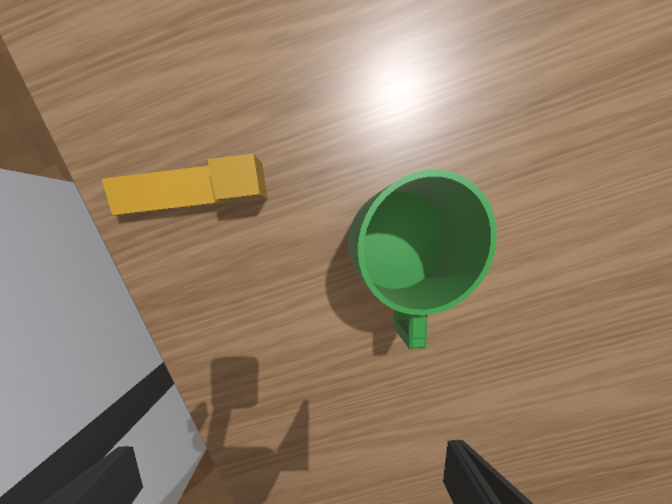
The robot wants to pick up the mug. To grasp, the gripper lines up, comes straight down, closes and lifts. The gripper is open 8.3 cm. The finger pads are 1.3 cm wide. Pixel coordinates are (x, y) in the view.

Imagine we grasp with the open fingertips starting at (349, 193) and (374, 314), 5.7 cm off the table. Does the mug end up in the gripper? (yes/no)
no
